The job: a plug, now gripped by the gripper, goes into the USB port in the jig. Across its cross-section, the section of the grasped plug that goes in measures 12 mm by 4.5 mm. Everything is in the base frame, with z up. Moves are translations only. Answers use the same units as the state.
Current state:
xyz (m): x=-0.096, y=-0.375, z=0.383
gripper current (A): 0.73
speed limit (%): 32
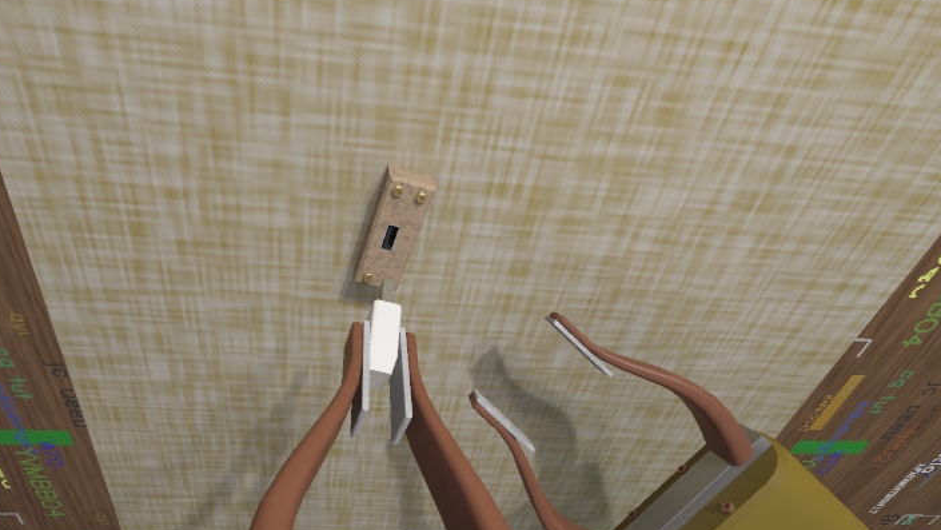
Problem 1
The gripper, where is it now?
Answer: x=-0.096, y=-0.375, z=0.383
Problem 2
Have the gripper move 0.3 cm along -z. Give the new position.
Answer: x=-0.096, y=-0.375, z=0.380
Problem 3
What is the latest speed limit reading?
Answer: 32%
